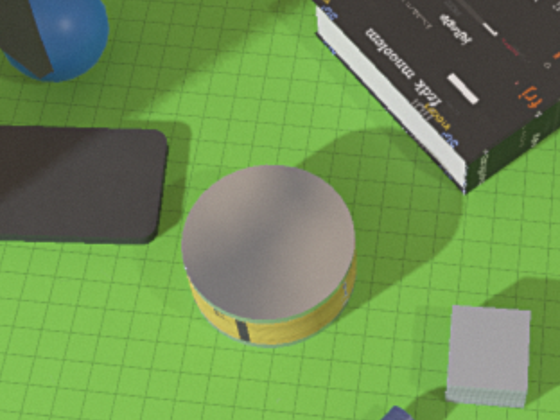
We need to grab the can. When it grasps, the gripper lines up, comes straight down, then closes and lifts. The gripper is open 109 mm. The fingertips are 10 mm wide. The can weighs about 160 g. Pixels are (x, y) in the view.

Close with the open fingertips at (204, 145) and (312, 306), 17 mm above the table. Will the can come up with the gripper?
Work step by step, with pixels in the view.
Way in: a finger hits the can at (303, 298).
Answer: No
